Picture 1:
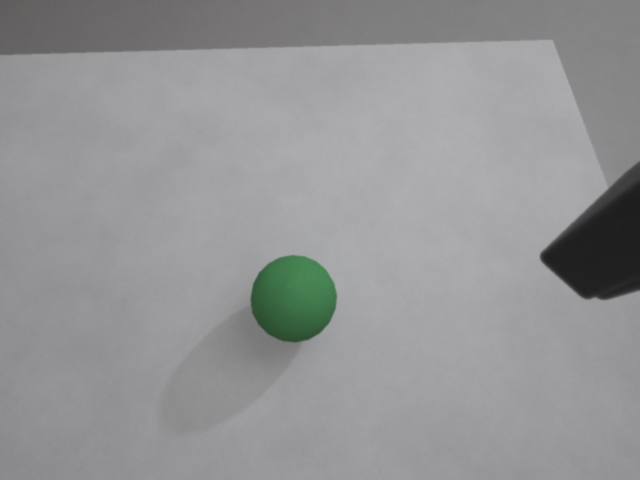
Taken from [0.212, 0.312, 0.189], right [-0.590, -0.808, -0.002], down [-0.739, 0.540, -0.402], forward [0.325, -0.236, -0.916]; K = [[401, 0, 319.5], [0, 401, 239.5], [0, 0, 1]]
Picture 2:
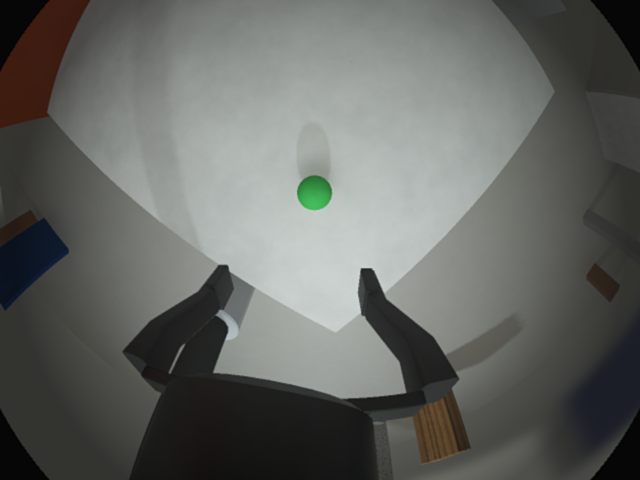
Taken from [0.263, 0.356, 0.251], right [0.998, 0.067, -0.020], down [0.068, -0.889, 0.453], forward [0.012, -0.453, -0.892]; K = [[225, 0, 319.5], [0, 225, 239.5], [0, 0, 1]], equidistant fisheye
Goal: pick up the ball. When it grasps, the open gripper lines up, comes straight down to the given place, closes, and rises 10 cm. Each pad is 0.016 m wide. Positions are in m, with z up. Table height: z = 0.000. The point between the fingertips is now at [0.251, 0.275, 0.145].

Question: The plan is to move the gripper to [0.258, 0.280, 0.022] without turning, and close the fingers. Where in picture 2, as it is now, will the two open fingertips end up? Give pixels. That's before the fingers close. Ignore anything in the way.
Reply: [278, 206] and [350, 206]

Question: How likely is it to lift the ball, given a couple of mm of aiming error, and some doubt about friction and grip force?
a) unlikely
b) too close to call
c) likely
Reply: b

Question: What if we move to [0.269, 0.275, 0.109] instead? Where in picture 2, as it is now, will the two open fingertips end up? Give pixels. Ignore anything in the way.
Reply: [270, 251] and [376, 252]

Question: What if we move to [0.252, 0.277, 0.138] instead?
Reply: [237, 268] and [360, 271]

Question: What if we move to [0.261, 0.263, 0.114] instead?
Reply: [260, 266] and [365, 268]

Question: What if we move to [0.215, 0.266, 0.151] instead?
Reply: [183, 286] and [296, 294]
